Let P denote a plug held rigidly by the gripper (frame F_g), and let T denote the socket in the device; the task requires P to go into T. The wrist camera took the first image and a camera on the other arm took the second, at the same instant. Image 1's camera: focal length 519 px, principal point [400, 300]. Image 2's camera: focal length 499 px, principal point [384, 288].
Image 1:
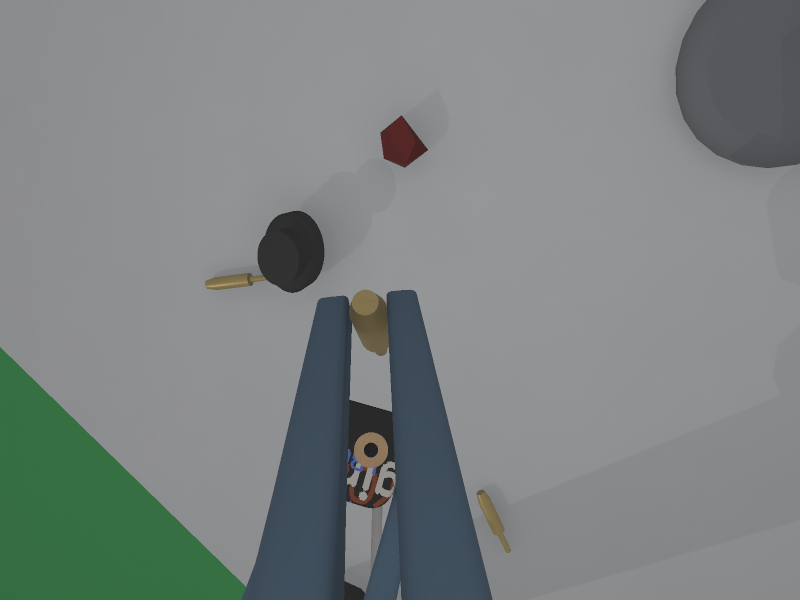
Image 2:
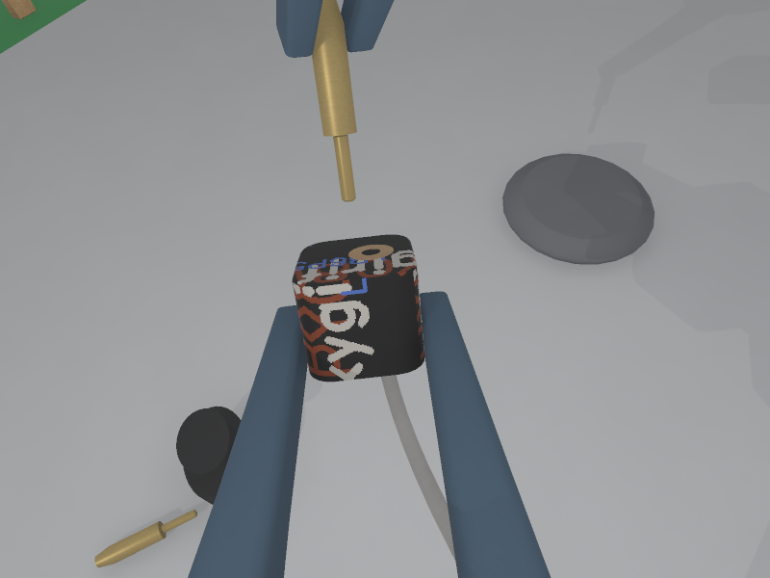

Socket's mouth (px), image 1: [371, 450]
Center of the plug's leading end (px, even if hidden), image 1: [381, 350]
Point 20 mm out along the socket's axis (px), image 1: [364, 448]
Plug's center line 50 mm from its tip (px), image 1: [365, 303]
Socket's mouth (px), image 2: [371, 252]
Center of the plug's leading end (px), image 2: [349, 200]
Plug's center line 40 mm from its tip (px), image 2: [327, 41]
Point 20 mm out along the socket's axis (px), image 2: [360, 163]
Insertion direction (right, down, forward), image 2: [0.10, 0.91, 0.39]
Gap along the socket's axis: 0.0057 m
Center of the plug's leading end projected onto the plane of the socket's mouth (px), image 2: [351, 220]
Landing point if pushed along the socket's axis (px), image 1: [382, 353]
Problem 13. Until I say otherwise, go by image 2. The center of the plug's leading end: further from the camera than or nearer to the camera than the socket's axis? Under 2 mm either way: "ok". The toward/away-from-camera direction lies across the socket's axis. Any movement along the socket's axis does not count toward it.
Further
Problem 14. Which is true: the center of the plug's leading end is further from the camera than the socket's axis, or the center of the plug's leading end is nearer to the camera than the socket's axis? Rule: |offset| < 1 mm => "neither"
Further
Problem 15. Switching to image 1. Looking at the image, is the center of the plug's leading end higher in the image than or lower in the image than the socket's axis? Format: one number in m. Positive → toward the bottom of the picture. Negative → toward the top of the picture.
-0.0296
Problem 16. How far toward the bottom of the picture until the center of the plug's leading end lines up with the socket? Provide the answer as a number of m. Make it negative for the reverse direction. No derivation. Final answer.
+0.0296
